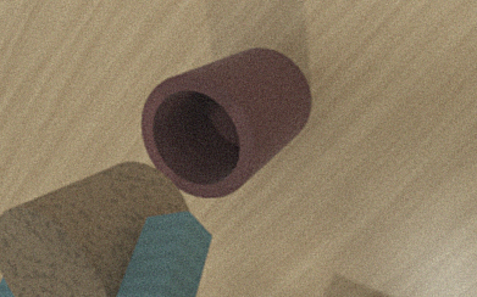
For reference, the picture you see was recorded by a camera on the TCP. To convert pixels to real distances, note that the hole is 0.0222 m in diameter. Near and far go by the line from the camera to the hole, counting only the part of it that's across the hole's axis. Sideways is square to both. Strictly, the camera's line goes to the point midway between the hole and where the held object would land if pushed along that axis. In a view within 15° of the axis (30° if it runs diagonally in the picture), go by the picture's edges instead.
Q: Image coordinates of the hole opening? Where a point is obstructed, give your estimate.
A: [194, 138]
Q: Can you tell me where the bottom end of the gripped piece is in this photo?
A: [144, 211]
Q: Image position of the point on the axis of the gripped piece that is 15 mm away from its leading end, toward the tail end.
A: [96, 245]
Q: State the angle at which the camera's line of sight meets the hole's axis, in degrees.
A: 35°
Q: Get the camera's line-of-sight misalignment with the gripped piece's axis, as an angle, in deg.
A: 43°
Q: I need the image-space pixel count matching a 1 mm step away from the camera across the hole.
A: 3.6
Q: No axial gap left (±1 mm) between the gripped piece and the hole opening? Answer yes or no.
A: No
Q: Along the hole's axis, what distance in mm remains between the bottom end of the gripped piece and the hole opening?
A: 25.2 mm
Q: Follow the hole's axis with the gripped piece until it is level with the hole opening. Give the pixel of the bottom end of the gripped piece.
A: [206, 168]
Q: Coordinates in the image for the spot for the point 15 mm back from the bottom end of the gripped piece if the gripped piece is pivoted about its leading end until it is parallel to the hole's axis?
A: [96, 245]
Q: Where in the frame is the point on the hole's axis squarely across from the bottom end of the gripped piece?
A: [129, 176]
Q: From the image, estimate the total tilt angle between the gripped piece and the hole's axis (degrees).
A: 0°
